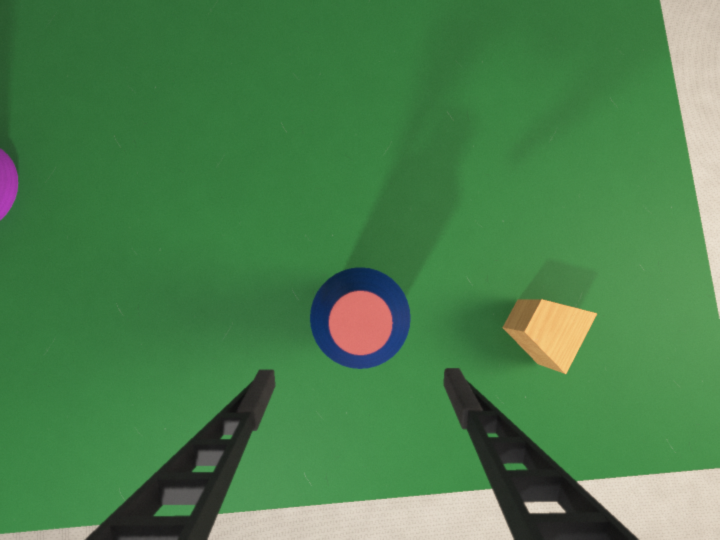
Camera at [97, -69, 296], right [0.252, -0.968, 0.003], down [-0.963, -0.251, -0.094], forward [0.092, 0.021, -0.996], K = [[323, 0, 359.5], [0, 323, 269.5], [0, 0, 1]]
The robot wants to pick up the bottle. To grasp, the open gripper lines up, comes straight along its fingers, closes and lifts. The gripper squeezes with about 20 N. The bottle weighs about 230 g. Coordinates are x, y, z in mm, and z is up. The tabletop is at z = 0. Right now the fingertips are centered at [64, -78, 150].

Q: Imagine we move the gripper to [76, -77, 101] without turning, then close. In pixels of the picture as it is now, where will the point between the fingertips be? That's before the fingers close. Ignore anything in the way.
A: [363, 339]

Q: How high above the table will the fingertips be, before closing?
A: 101 mm

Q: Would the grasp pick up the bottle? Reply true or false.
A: true
